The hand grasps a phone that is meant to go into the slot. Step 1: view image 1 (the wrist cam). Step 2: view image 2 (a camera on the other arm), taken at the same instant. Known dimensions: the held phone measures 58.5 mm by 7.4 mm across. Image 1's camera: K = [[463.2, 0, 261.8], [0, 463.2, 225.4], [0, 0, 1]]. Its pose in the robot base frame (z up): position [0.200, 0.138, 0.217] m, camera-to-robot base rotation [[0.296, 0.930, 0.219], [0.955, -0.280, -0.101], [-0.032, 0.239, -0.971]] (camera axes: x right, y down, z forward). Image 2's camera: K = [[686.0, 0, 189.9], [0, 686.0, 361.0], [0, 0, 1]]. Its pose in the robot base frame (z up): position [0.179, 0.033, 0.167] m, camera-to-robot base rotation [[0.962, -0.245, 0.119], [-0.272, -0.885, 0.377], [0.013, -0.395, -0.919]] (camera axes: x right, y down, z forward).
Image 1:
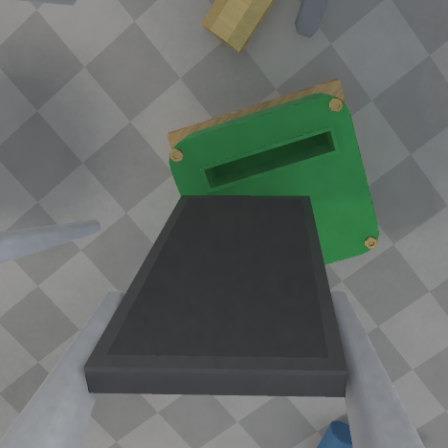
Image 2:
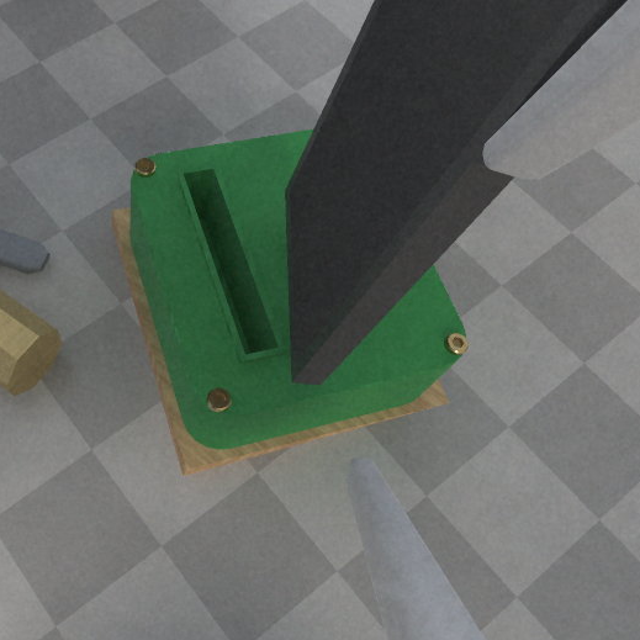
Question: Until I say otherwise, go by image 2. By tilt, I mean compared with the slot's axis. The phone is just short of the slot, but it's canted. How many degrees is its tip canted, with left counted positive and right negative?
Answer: +4°
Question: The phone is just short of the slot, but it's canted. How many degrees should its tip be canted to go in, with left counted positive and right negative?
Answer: -4°
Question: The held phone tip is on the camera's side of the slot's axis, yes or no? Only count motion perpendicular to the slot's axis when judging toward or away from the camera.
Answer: yes
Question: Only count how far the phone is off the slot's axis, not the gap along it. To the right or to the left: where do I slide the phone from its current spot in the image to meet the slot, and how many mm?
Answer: To the left, 21.0 mm
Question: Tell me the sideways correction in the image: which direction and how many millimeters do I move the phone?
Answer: Left, 21.0 mm
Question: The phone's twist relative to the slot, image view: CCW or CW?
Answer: CW
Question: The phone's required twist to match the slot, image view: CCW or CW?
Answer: CCW
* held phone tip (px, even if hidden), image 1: (245, 202)
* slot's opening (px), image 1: (269, 160)
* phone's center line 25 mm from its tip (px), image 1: (242, 223)
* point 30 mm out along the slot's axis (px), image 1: (269, 173)
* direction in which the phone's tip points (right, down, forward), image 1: [0.02, -0.38, 0.92]
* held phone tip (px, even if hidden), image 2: (300, 283)
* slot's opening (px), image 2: (228, 255)
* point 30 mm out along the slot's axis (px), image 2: (246, 186)
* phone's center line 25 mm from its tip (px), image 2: (334, 230)
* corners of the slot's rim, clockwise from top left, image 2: (183, 173), (213, 168), (278, 347), (245, 354)
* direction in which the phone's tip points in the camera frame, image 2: [-0.17, 0.39, 0.90]
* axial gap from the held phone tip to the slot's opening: 5.6 mm
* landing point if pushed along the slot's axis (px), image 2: (295, 293)
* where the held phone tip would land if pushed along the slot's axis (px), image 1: (246, 199)
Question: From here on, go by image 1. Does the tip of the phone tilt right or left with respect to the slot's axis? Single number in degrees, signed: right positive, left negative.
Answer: 1
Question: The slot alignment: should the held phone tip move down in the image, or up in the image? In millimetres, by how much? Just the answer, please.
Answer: 18.7 mm up
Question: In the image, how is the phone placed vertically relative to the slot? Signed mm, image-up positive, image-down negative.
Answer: -18.7 mm
